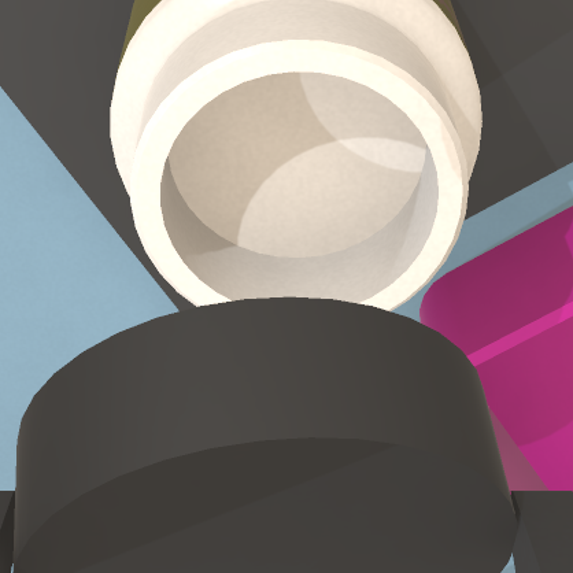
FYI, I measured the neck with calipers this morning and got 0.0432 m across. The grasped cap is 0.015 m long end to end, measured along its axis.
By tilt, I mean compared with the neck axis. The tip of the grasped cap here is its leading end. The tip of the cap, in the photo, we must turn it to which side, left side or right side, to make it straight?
right

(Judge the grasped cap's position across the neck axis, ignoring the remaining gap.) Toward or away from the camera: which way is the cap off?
Away from the camera

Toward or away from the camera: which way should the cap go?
Toward the camera

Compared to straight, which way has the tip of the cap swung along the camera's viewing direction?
Toward the camera

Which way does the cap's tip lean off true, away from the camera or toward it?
Toward

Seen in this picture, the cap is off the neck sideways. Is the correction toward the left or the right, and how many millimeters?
Toward the right, 5.7 mm

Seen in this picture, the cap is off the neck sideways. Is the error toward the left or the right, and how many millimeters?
Toward the left, 5.7 mm
